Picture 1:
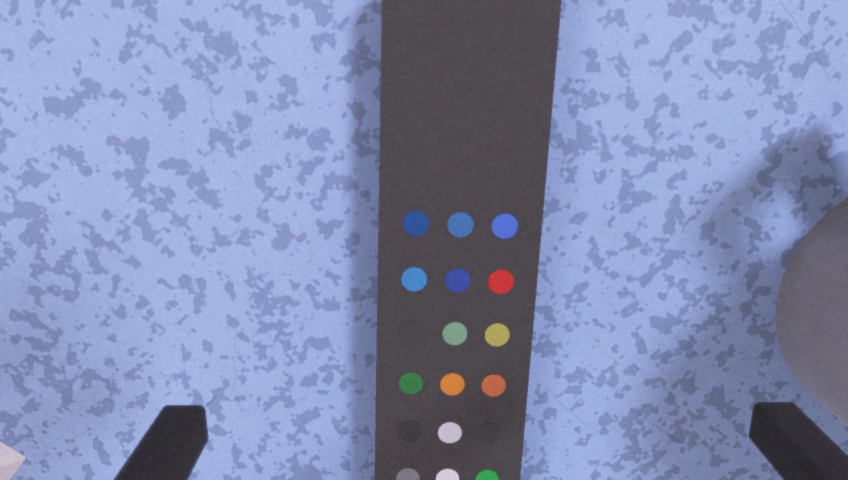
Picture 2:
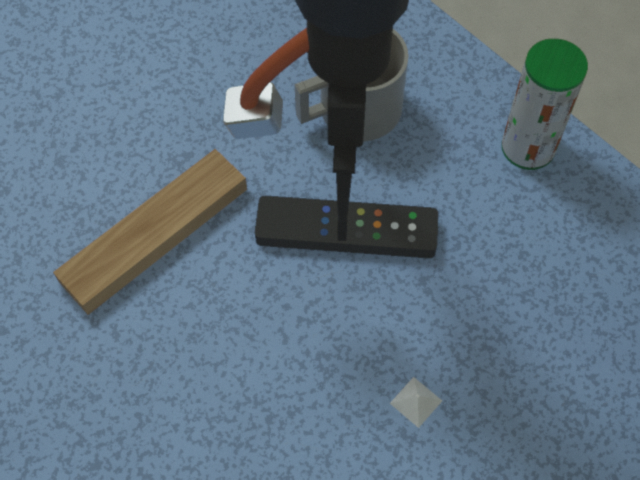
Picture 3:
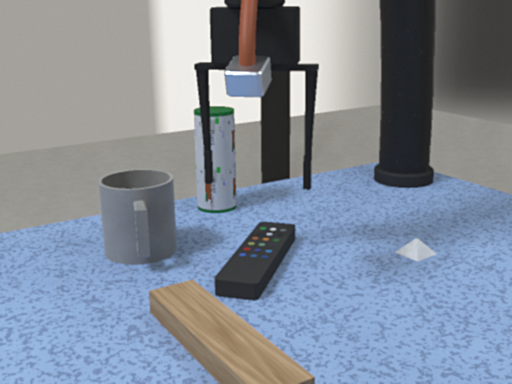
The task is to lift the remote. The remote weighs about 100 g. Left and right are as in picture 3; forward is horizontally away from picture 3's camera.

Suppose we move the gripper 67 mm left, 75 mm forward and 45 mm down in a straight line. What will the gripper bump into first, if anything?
The mug
